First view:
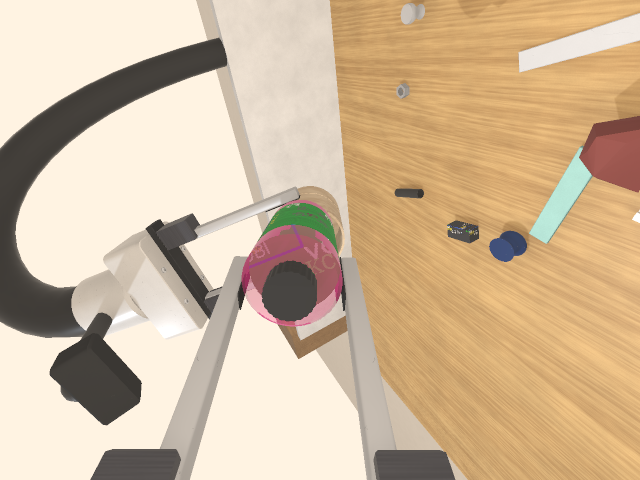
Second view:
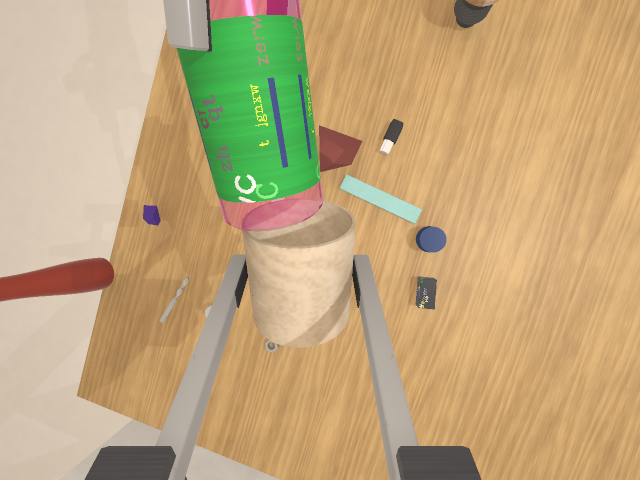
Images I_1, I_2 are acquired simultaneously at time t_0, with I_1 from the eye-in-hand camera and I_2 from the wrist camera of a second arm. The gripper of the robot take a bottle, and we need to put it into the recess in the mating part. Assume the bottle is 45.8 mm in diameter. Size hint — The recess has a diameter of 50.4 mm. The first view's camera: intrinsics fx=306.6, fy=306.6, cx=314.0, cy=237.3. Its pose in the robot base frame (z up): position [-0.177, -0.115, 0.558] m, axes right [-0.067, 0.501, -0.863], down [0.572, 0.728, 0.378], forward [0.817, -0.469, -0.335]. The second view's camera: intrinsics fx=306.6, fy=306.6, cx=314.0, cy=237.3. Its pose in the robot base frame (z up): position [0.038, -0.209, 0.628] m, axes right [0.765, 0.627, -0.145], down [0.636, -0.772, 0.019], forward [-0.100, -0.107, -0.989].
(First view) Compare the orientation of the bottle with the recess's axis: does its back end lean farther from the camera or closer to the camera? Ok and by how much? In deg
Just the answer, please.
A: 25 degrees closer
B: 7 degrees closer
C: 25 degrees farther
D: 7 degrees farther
B

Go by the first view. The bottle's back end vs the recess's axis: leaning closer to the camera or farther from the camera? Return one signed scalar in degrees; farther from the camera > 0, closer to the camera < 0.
-7

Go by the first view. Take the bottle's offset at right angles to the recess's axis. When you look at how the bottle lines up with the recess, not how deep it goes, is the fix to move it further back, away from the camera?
Yes

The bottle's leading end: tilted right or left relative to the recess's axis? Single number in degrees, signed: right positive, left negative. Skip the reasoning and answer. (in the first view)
1
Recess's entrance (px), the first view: (309, 240)
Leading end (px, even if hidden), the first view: (301, 230)
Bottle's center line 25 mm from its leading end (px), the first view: (299, 241)
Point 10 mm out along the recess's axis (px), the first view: (308, 246)
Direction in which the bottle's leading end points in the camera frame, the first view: [0.01, -0.29, 0.96]
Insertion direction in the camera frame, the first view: [0.00, -0.41, 0.91]
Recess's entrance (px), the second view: (299, 219)
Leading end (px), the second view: (274, 211)
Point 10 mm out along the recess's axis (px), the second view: (298, 199)
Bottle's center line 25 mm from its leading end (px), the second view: (264, 157)
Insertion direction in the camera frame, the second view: [0.00, 0.87, 0.49]
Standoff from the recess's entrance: 4.5 mm
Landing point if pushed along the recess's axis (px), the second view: (275, 220)
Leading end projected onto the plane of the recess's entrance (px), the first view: (302, 228)
